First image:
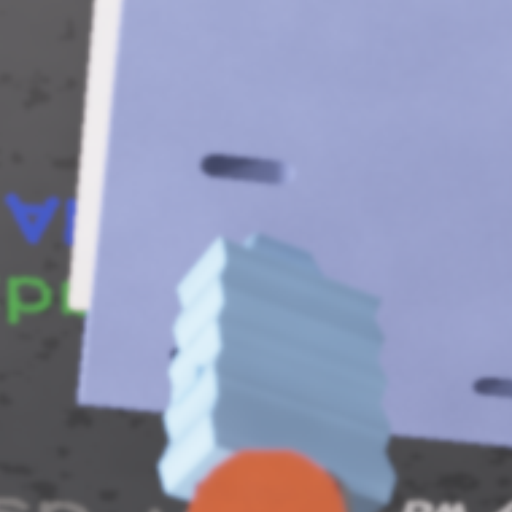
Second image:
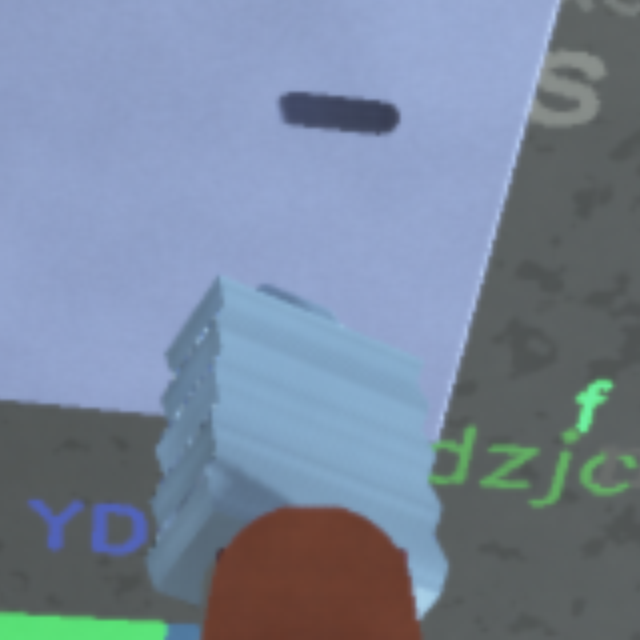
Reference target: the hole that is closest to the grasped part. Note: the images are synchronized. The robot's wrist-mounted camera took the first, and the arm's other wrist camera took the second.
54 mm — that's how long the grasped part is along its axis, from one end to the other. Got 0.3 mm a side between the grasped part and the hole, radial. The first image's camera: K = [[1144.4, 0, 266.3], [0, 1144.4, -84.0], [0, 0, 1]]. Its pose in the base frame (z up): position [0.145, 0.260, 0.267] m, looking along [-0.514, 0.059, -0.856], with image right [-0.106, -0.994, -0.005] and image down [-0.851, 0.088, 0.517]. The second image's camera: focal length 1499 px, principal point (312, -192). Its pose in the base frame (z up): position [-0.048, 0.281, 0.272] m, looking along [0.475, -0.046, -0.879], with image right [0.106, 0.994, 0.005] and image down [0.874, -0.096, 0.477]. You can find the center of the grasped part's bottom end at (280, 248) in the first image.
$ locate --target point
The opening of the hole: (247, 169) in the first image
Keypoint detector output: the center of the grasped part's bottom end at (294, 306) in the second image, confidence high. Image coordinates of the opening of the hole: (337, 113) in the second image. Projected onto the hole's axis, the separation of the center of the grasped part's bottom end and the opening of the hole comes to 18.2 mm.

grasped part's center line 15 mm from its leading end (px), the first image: (279, 373)
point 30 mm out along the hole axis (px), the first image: (241, 376)
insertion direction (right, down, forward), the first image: [0.01, -0.52, 0.86]
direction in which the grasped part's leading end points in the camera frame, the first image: [0.02, -0.57, 0.82]
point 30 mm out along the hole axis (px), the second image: (345, 370)
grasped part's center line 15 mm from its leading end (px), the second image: (296, 448)
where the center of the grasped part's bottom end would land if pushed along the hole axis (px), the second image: (295, 160)
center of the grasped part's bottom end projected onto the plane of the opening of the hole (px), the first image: (279, 134)
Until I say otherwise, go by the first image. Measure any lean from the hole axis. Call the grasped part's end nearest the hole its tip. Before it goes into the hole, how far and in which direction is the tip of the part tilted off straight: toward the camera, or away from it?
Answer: 3.9° toward the camera
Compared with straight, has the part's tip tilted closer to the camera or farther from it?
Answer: Closer to the camera.
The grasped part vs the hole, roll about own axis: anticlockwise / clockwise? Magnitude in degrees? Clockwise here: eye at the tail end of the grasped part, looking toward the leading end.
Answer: 20.9° clockwise
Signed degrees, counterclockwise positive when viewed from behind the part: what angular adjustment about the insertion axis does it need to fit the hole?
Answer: +20.9
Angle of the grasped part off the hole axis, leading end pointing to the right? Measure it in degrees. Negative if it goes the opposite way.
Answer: 0.8
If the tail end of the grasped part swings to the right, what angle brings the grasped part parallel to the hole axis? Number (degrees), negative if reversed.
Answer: 0.8
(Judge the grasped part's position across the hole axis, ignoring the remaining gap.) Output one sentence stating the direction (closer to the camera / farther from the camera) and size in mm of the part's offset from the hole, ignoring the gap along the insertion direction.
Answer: The part is 5.8 mm closer to the camera.
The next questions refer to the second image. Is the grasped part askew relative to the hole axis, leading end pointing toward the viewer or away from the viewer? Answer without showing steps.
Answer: away
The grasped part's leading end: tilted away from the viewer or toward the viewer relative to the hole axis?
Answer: away
